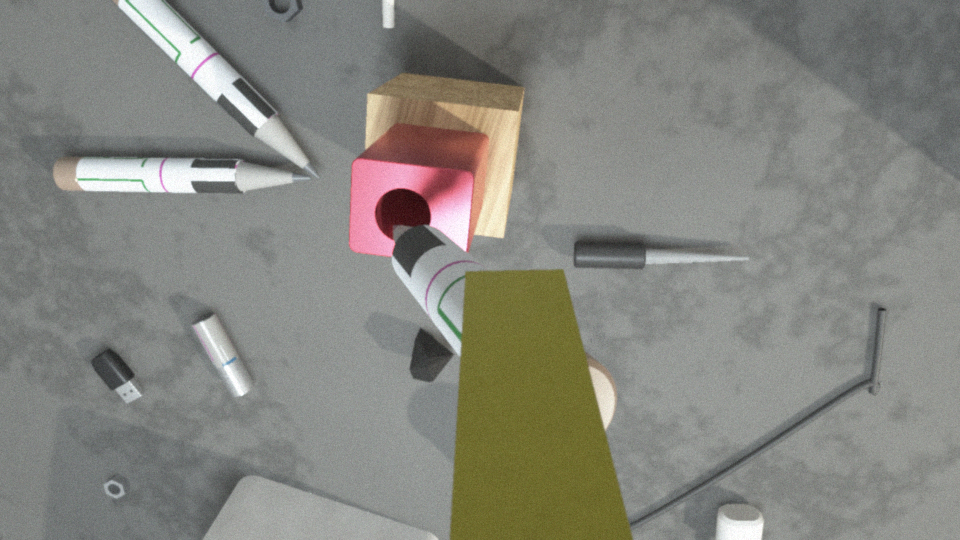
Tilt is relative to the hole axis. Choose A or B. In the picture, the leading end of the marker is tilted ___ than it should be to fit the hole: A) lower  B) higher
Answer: A

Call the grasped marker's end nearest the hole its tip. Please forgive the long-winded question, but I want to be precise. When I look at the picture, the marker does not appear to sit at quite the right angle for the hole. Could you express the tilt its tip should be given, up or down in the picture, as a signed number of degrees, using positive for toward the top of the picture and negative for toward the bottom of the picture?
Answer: +4.8°

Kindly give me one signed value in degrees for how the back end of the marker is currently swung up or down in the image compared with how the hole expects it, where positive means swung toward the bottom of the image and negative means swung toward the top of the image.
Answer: -4.8°

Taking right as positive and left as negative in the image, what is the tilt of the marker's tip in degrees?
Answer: -23.4°

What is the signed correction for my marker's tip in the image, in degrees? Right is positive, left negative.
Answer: 23.4°

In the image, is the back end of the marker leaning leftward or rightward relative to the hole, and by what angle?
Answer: Rightward, 23.4°

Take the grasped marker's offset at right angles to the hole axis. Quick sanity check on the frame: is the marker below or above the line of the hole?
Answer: Below

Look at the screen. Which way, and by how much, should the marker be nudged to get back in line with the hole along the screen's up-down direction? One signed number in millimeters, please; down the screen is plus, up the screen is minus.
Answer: -4 mm

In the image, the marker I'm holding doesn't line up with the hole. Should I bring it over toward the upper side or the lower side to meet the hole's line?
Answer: upper

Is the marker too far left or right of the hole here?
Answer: left

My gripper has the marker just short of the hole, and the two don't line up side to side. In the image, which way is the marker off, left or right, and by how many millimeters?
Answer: Left, 2 mm

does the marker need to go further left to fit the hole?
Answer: no
